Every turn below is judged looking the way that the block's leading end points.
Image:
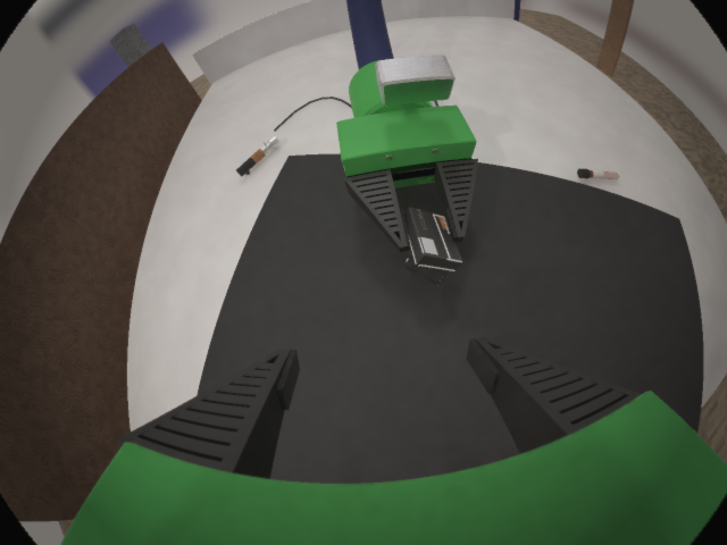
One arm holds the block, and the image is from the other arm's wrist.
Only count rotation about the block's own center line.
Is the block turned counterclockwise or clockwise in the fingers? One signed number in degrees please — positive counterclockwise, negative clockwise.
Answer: 30
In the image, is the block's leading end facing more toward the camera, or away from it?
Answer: toward
